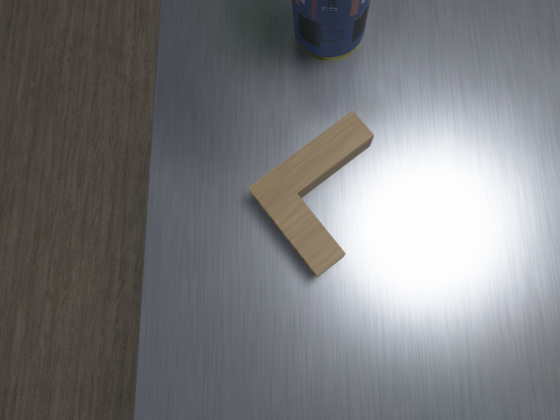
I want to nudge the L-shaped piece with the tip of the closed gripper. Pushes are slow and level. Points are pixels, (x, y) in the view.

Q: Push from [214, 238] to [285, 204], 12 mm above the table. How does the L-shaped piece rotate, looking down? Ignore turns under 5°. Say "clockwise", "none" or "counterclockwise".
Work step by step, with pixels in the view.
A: In the view, it goes mostly right.
The center of mass is at [310, 190].
The push's line passes through the center of mass.
Pushing right, through the center of mass, slides it with almost no turn.
Answer: none
